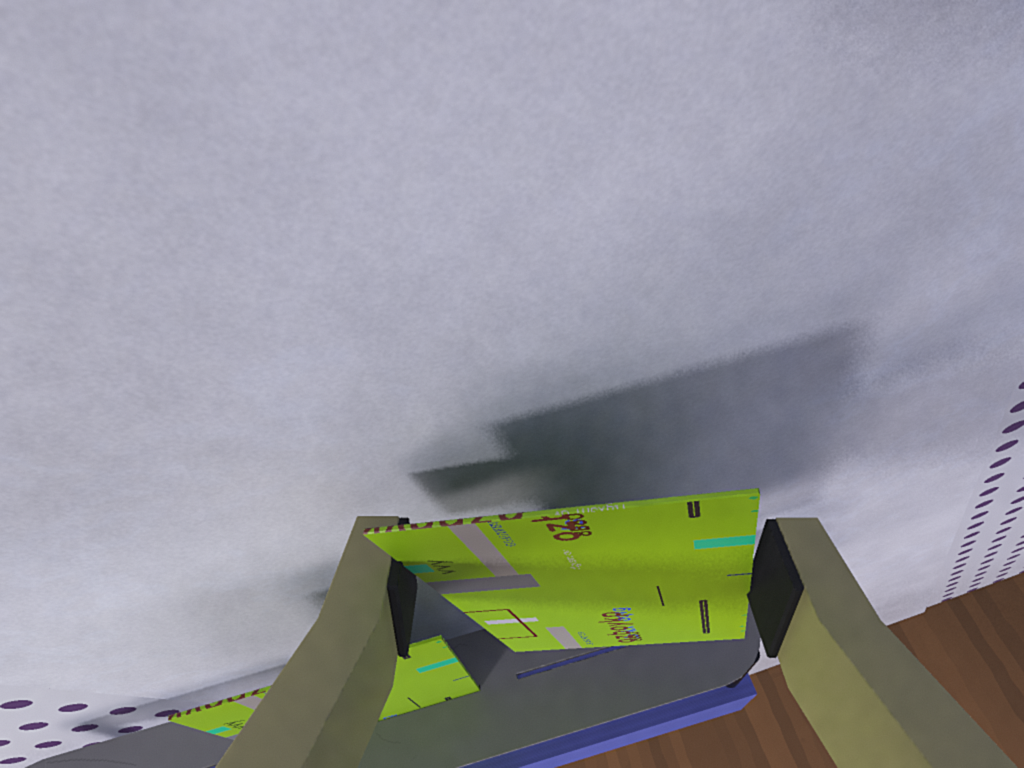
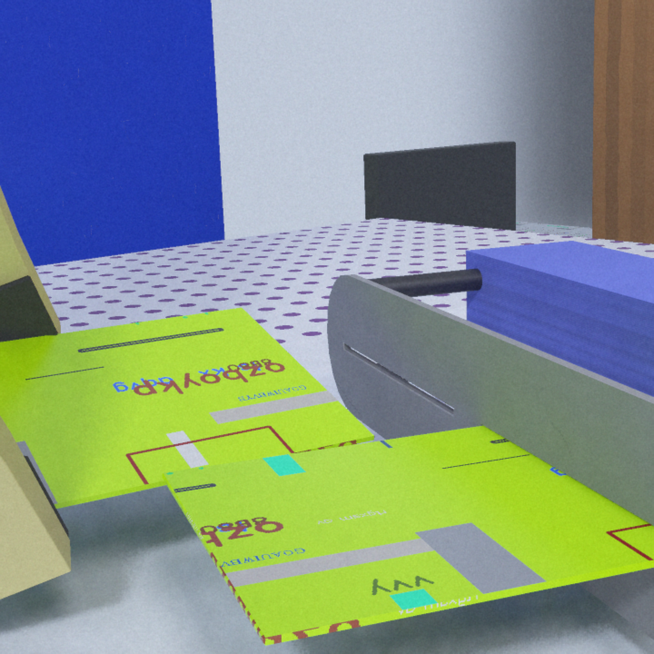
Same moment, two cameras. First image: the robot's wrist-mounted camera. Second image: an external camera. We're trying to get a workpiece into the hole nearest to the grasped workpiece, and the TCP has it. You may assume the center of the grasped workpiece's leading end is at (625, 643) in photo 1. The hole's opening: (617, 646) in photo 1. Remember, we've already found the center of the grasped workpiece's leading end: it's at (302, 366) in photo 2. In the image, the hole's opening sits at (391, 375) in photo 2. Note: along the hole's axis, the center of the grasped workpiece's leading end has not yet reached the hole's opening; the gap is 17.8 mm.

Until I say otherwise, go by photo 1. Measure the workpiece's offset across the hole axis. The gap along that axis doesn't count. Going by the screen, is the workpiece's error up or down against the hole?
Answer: The error is down on the screen.
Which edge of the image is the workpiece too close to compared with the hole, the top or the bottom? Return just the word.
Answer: bottom
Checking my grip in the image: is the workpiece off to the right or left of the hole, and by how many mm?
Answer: Right, 1.2 mm
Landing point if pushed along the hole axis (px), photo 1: (623, 660)
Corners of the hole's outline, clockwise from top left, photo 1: (520, 672), (710, 615), (712, 620), (521, 677)
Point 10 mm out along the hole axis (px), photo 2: (342, 381)
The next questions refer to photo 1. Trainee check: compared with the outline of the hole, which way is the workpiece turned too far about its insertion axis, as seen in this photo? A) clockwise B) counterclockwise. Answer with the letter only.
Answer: A
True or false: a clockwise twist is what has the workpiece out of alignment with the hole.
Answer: True
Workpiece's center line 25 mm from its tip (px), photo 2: (175, 389)
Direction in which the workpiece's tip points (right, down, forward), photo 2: [0.88, -0.14, 0.45]
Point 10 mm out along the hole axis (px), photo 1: (618, 636)
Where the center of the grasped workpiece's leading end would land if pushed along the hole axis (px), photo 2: (390, 356)
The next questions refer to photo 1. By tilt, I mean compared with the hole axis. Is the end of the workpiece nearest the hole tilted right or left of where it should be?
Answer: right
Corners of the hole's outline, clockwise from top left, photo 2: (345, 344), (450, 406), (450, 413), (345, 350)
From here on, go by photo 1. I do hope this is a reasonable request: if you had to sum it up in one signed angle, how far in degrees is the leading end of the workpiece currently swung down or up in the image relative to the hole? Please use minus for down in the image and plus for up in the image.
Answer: +2°
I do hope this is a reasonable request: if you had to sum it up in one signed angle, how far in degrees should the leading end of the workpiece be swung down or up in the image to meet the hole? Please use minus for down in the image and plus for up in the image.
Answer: -2°
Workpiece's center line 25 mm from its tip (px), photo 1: (611, 618)
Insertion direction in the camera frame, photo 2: [0.94, -0.10, 0.31]
